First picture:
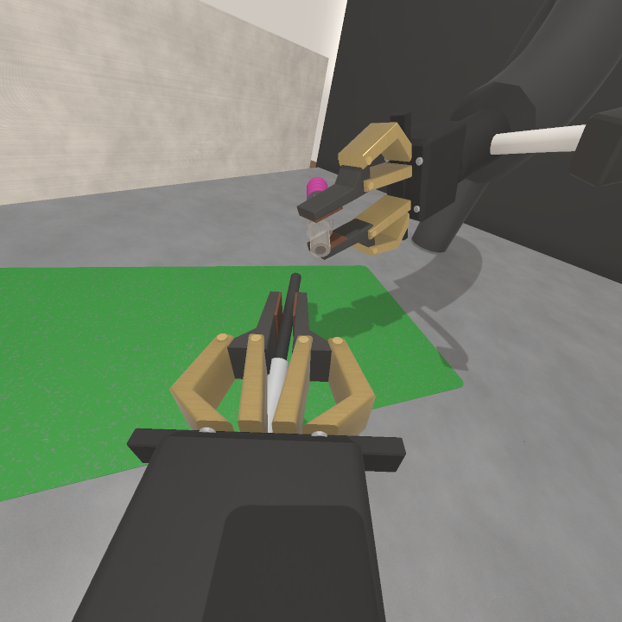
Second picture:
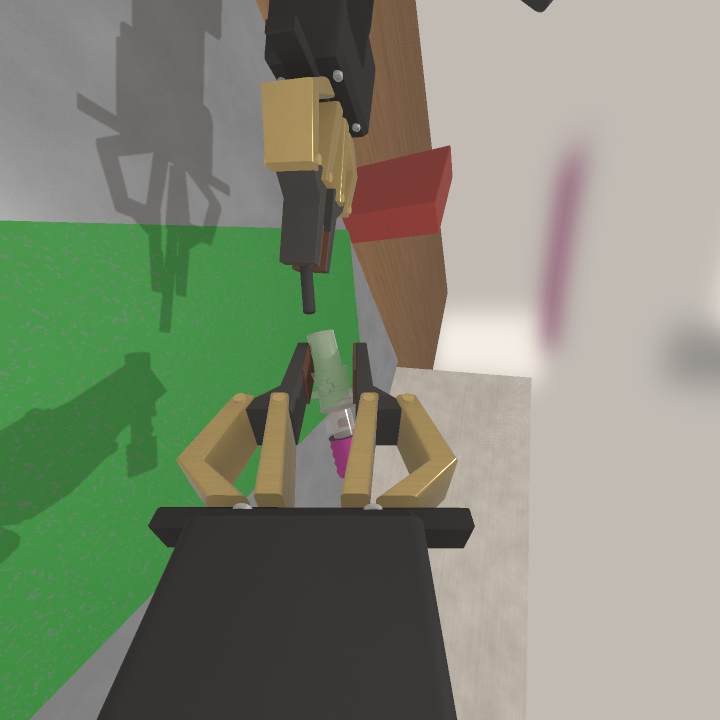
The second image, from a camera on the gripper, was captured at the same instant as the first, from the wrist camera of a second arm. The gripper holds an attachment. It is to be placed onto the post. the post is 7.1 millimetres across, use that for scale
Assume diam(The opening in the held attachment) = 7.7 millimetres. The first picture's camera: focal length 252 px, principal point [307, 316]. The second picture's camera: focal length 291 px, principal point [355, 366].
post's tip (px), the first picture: [296, 276]
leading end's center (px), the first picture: [320, 250]
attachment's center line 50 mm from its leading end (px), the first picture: [318, 204]
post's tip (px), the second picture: [309, 313]
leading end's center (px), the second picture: [320, 332]
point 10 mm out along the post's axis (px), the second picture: [310, 330]
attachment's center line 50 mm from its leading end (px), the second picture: [343, 427]
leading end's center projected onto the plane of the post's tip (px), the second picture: [317, 304]
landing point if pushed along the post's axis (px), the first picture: [318, 264]
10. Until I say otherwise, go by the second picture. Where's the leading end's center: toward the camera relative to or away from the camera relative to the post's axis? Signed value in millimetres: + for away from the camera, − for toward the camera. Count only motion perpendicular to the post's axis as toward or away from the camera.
-18
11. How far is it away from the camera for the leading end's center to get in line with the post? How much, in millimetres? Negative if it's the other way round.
+18
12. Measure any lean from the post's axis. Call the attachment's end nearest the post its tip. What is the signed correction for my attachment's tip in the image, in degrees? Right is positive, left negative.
9°
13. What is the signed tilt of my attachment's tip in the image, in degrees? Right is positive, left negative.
-9°
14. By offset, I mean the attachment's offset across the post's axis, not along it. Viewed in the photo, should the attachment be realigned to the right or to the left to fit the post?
Left
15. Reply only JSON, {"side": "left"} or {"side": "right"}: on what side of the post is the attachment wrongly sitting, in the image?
{"side": "right"}
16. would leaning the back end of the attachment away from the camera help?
no
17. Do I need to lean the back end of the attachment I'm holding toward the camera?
Yes.
